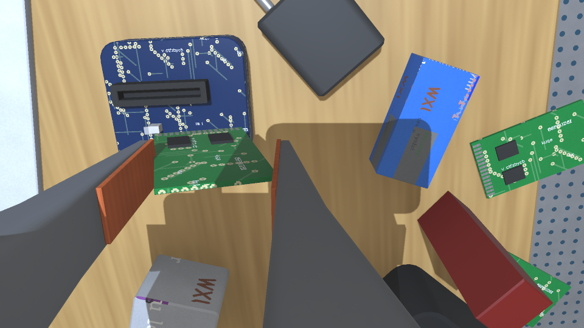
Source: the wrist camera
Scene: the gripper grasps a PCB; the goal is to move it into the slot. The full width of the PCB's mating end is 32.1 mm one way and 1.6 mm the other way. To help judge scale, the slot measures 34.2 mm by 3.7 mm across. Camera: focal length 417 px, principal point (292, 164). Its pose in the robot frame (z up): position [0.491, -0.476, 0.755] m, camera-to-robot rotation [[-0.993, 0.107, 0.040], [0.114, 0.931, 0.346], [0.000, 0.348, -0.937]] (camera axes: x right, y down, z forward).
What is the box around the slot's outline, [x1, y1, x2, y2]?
[117, 88, 200, 100]

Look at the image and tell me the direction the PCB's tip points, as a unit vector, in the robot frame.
[0.29, -0.03, -0.96]

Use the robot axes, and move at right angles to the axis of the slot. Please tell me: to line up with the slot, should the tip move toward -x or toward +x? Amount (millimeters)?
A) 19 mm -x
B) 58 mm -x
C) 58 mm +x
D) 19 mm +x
D

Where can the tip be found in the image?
(199, 132)

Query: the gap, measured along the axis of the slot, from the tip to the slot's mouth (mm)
22

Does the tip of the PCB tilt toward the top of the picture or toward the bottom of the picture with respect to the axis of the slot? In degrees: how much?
0°

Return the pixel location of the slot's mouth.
(158, 94)

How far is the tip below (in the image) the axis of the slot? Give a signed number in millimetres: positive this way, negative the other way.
+10

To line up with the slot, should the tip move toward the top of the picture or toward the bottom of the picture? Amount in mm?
10 mm up

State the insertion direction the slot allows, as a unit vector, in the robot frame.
[0.00, 0.00, -1.00]

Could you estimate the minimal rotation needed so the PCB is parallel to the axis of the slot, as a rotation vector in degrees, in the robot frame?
[1, 17, 0]

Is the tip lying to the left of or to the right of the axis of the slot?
Right

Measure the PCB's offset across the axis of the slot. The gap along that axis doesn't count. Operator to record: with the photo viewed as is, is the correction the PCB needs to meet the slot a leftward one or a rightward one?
Leftward

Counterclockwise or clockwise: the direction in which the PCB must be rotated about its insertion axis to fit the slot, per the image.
counterclockwise

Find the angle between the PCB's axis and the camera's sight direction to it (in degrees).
16

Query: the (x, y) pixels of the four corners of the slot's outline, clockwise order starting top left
(117, 91), (199, 88), (200, 97), (118, 100)

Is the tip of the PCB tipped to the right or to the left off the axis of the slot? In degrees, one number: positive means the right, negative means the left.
-17

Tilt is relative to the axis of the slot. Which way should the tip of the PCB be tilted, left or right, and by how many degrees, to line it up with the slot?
Right, 17 degrees

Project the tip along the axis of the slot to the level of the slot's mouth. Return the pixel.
(209, 118)

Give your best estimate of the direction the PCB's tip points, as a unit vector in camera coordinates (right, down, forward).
[-0.30, -0.33, 0.90]
